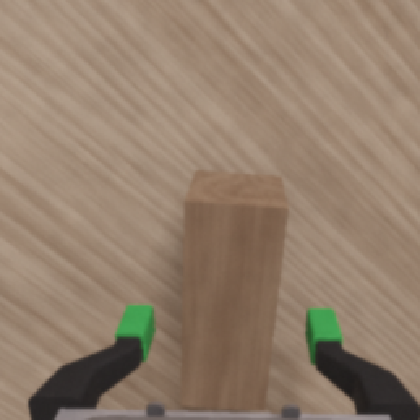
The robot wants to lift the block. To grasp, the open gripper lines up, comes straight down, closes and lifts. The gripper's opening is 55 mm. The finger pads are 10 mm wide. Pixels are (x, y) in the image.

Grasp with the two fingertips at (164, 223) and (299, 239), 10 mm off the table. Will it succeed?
Yes.
